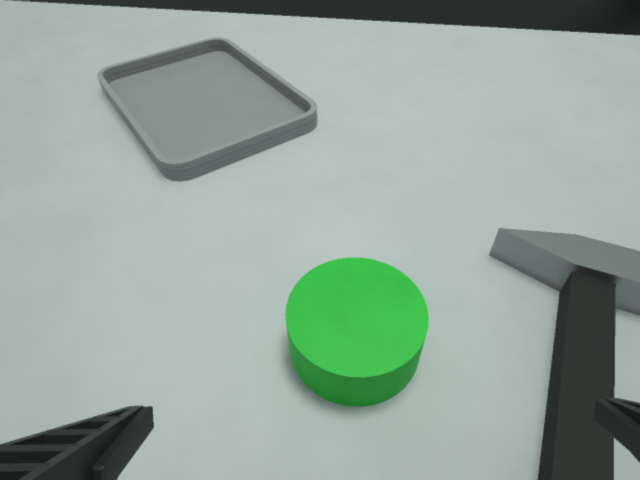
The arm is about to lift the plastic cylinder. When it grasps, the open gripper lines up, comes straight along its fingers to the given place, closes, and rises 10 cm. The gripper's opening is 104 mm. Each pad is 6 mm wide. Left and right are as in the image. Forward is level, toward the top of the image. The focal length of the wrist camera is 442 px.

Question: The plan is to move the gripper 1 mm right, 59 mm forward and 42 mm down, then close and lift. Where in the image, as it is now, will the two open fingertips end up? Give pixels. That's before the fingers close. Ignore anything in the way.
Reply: [225, 311] and [487, 306]

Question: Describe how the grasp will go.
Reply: The fingers miss it, and close on air.

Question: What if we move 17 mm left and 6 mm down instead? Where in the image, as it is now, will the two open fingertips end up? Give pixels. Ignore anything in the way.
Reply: [92, 427] and [511, 421]

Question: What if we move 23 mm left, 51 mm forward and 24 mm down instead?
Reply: [148, 302] and [438, 296]

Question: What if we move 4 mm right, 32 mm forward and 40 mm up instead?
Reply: [156, 199] and [625, 189]

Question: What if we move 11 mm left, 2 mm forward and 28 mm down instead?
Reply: [146, 448] and [508, 443]
